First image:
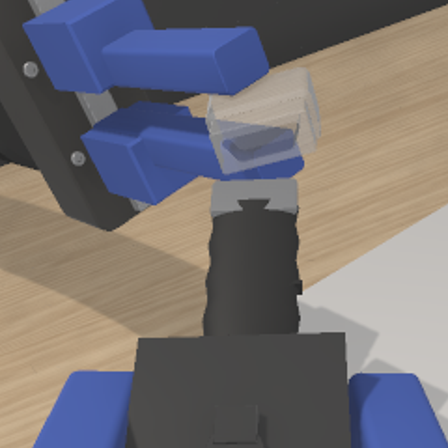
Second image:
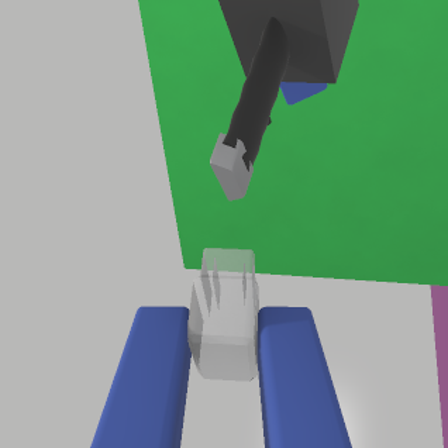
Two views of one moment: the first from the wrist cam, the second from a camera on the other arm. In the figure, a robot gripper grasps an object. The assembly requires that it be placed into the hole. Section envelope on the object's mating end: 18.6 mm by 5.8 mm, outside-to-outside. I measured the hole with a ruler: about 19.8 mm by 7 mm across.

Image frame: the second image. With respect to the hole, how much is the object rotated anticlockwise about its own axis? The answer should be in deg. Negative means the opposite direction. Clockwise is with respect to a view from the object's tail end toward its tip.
-12
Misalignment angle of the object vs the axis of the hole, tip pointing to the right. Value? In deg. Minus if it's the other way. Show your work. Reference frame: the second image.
Tip at (228, 183)
50 mm back along its center line: (277, 44)
If it were straight, that would be at (242, 49)
The difference has a component of 34.3 px to the right
At about 3.31 px/mm, that's 34.3 / 3.31 = 10.4 mm
Its tail end leans asin(10.4 / 50) = 12° that way, so its tip points to the left
Final answer: -12
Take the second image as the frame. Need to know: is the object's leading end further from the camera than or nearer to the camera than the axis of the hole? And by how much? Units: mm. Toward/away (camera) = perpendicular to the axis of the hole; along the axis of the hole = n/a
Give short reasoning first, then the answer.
The second image: tip at (228, 183), hole at (231, 272)
The first image: tip at (255, 188), hole at (263, 143)
Let g be the gap along the axis, d the offset away from the second image's camera, and s the offset to the right in the second image
s ≈ -3.0 mm
In the second image it looks 23.8 mm out along the axis: 0.89 g - 0.46 d - 0.01 s = 23.8
In the first image it looks -1.4 mm across the axis (right is positive): 0.91 d + 0.42 s = -1.4
Solving: g = 26.6 mm, d = -0.2 mm
Final answer: nearer, 0.2 mm
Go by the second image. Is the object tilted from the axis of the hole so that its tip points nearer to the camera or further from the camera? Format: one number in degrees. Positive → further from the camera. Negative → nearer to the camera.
5
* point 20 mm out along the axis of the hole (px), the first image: (262, 184)
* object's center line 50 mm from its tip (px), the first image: (249, 377)
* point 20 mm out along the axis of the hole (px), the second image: (237, 205)
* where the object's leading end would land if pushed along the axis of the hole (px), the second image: (219, 271)
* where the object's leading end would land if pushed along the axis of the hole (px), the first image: (258, 133)
